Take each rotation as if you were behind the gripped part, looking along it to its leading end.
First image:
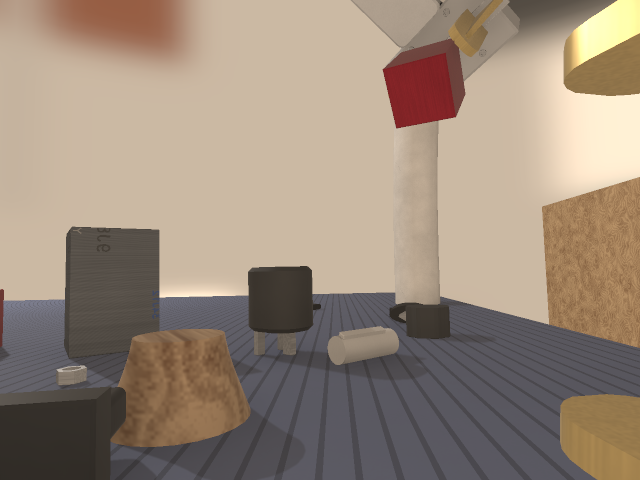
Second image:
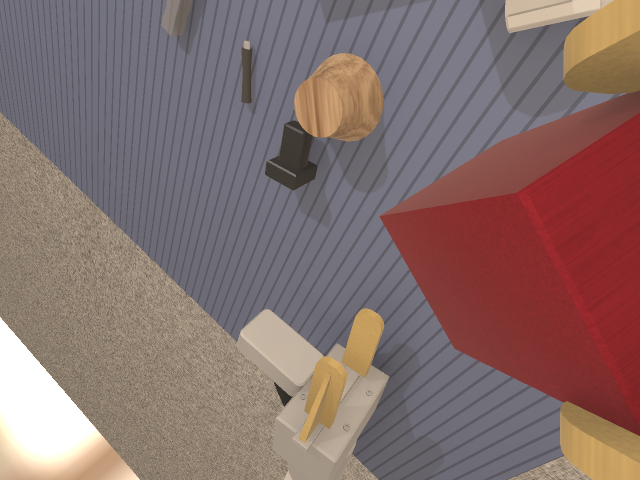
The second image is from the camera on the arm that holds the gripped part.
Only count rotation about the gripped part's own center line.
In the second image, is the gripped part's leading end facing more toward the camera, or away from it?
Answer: Away
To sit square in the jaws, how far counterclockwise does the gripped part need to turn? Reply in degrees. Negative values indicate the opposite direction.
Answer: -32
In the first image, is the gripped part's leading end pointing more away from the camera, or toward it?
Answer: Toward
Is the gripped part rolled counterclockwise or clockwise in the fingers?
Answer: Counterclockwise
